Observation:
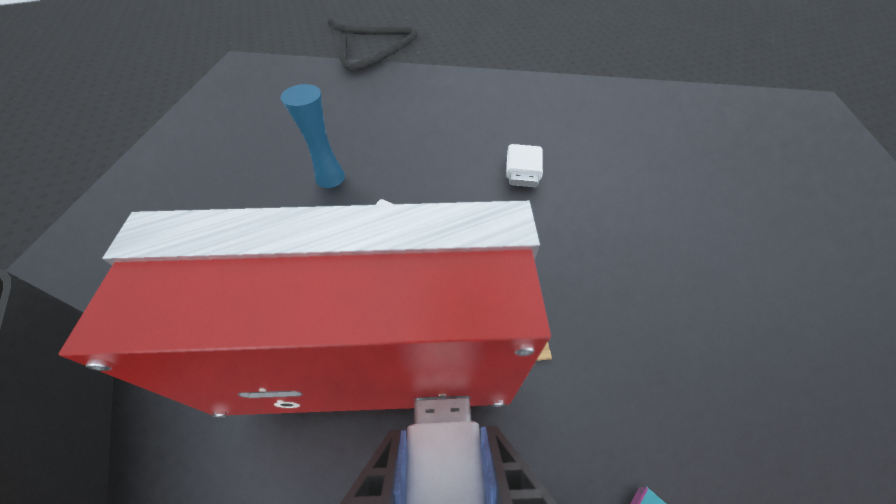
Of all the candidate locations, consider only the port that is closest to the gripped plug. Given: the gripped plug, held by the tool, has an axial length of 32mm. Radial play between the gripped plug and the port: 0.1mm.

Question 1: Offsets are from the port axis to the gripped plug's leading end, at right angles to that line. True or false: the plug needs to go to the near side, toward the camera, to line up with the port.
False

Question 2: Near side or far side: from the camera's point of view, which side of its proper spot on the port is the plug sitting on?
Near side

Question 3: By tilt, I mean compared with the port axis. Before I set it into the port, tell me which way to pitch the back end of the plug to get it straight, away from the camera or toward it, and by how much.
Away from the camera by 3°

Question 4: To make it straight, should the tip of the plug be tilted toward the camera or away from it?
The tip should be tilted 3° toward the camera.
